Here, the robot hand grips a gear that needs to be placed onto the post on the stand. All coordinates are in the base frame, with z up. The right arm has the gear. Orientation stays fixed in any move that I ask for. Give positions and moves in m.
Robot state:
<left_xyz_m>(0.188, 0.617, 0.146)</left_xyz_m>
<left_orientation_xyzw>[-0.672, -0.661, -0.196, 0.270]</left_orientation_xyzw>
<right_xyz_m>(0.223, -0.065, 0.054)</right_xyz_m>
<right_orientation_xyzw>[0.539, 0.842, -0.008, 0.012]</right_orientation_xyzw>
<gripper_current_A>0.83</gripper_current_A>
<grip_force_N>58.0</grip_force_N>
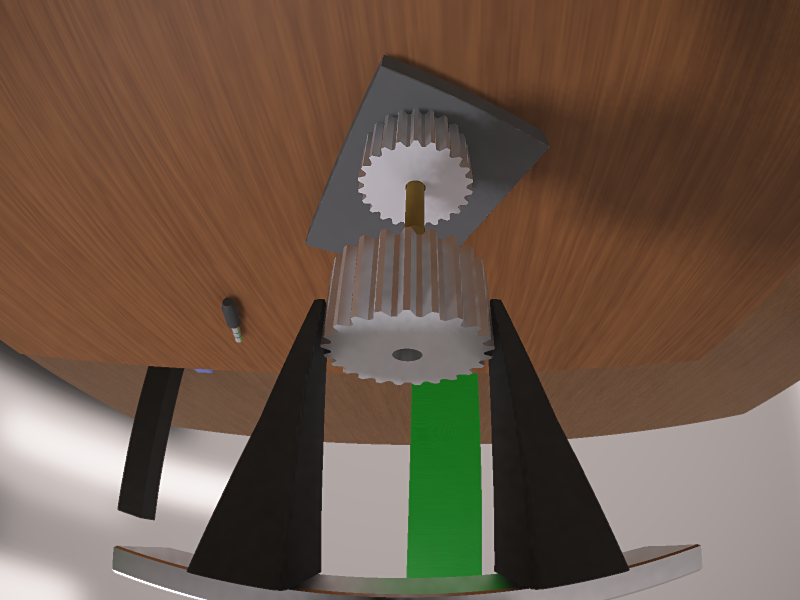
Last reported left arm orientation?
[-0.672, -0.661, -0.196, 0.270]

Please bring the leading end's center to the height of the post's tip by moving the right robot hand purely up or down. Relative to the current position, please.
(0.000, 0.000, -0.024)
